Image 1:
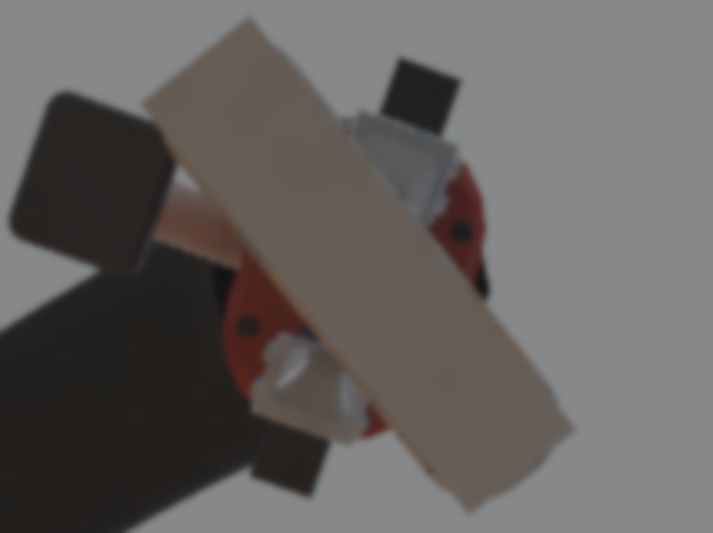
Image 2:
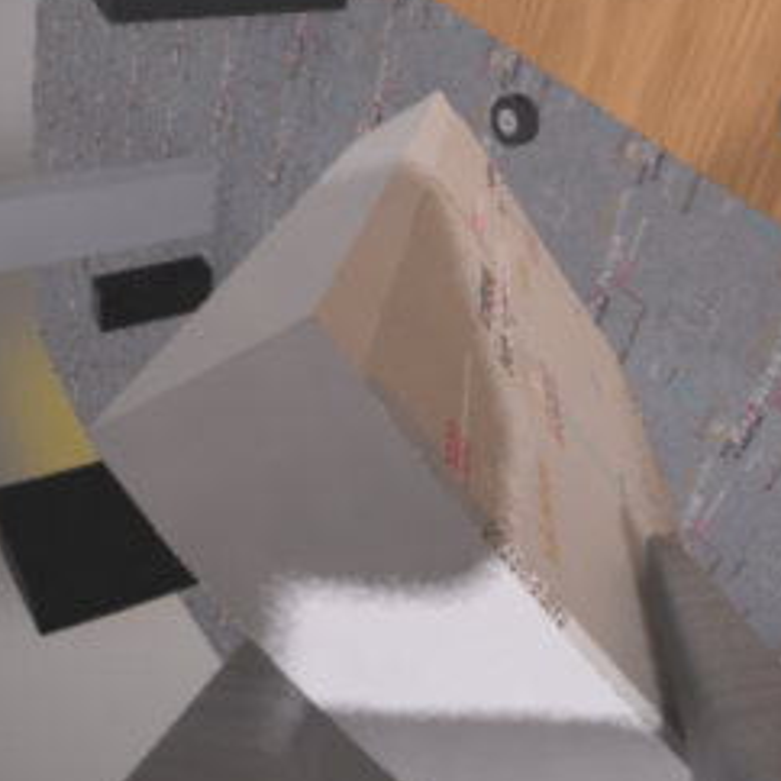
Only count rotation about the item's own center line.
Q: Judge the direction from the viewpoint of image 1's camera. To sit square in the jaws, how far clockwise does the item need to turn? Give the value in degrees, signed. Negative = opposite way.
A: -31.5
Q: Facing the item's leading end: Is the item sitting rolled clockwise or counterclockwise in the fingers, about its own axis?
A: clockwise
